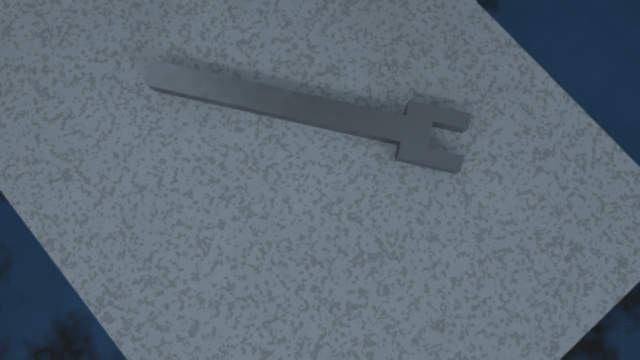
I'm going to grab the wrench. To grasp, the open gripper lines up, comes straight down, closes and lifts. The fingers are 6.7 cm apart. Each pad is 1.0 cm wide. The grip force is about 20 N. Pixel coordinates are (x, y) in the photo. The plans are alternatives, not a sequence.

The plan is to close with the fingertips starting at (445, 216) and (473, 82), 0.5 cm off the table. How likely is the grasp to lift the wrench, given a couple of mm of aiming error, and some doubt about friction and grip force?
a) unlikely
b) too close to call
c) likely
c

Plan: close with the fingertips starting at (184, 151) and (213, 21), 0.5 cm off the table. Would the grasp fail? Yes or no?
No
